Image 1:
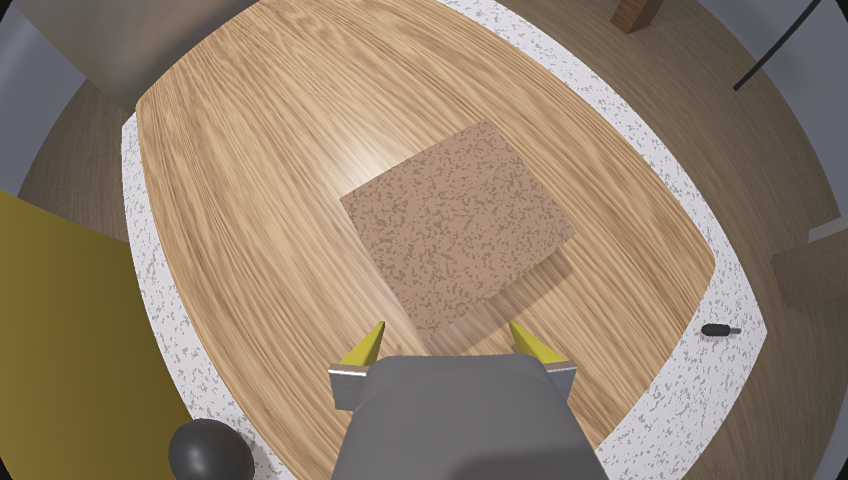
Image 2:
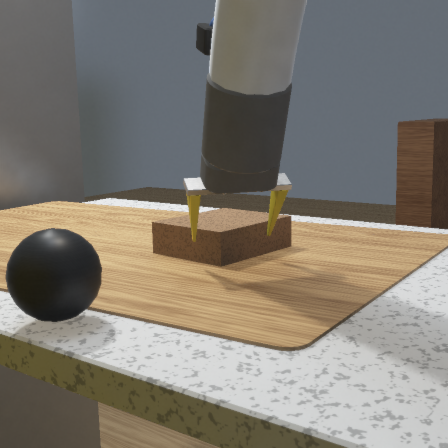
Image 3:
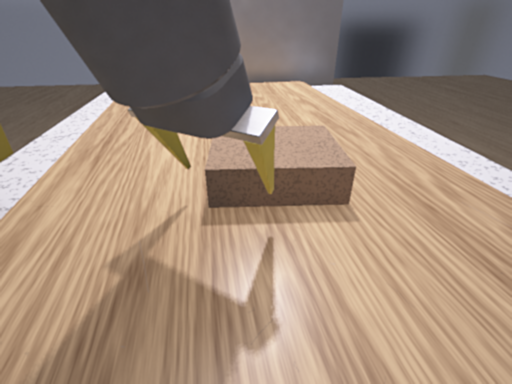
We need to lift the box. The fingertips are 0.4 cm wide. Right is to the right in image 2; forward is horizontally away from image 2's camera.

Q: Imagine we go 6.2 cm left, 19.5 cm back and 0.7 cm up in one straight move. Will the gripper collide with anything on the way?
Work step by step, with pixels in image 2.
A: Path of the gripper's tip: (231, 237) to (139, 289)
Height above the table: 2.5 cm to 3.2 cm
Nothing is in the way.
Answer: No
